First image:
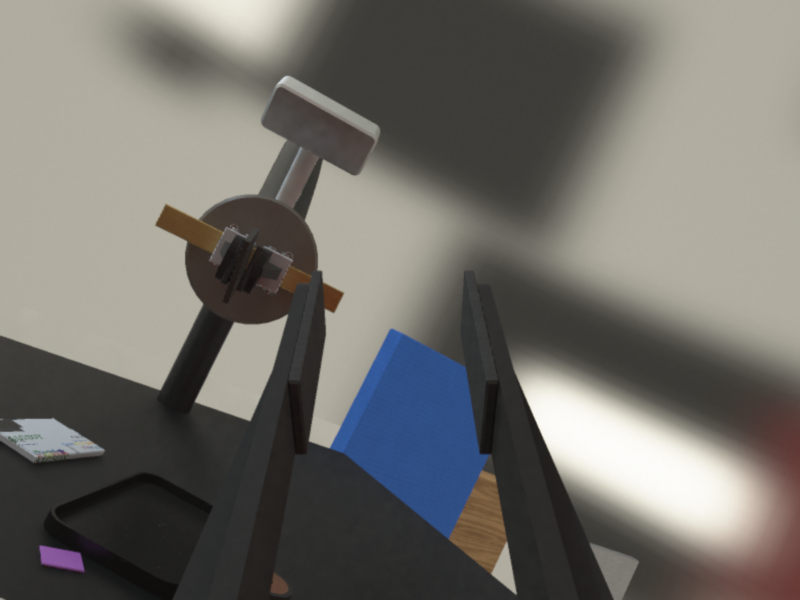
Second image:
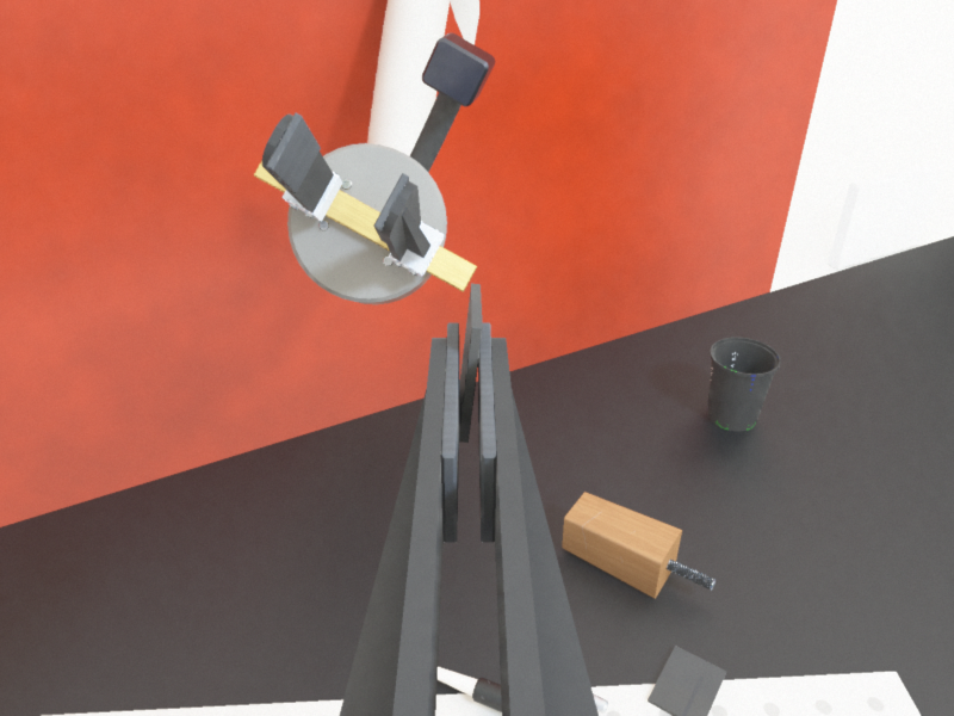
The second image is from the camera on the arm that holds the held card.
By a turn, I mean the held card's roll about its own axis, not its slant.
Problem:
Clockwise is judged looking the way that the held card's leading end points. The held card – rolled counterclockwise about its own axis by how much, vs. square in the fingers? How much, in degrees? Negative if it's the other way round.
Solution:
-6

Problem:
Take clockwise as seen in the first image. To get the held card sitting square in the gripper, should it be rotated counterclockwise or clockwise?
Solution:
clockwise
